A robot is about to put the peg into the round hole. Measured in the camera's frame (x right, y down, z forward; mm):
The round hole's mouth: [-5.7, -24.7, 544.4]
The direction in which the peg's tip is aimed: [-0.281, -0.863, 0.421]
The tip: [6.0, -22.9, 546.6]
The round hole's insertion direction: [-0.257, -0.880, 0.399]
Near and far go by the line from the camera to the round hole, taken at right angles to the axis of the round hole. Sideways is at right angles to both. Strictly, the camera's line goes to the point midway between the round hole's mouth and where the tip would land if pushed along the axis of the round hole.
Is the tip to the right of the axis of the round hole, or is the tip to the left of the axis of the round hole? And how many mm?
Right, 11 mm
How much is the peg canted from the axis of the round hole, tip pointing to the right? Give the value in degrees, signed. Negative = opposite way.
-2
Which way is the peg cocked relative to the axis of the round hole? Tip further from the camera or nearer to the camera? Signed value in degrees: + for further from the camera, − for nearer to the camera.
1
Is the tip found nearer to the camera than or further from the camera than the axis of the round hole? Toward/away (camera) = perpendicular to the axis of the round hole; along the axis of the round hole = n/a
Further
